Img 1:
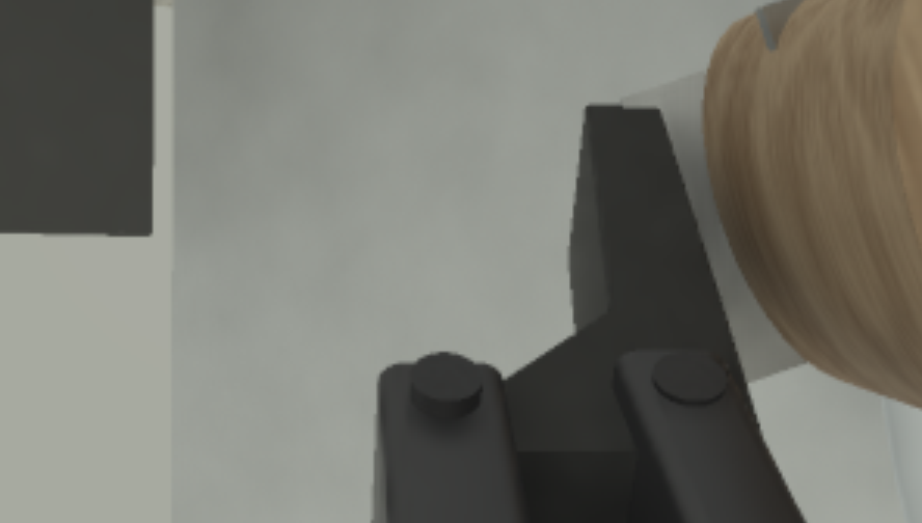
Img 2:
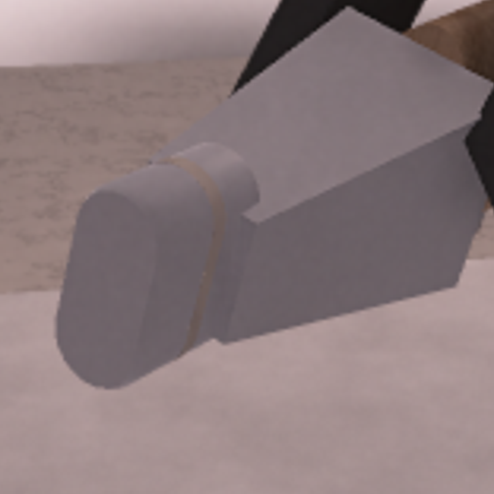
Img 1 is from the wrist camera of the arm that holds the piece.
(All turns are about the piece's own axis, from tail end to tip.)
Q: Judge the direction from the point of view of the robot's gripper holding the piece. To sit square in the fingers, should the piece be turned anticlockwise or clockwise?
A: clockwise
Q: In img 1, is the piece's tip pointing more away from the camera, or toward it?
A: away
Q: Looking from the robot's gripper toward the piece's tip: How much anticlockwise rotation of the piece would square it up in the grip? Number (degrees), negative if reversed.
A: -19
